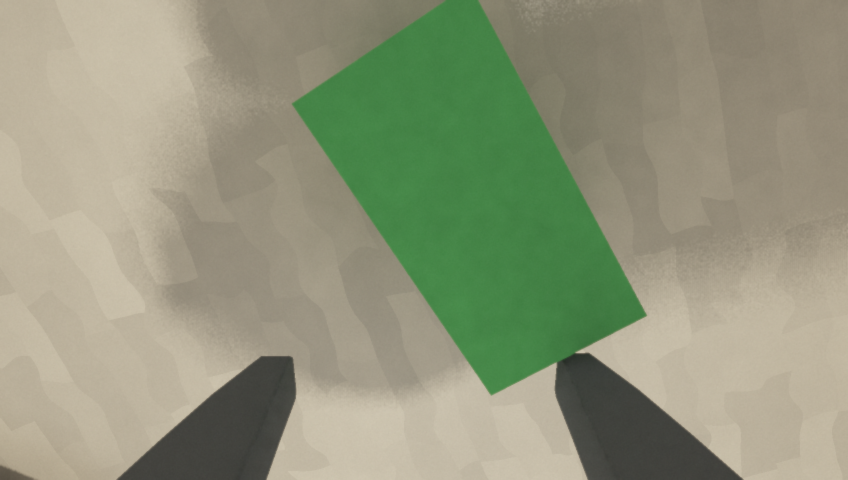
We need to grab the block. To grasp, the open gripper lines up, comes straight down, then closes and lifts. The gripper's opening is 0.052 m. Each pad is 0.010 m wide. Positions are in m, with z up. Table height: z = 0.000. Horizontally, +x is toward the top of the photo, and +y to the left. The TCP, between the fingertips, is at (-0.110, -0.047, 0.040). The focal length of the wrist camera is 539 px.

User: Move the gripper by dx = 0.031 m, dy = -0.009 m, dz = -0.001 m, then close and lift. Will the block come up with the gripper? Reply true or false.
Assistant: true

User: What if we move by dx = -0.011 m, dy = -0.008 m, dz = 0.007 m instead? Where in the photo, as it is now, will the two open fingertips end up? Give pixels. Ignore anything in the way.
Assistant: (331, 444) and (598, 441)

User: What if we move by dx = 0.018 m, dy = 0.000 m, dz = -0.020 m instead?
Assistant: (308, 255) and (540, 252)

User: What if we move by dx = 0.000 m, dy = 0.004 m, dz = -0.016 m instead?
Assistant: (293, 334) and (522, 332)
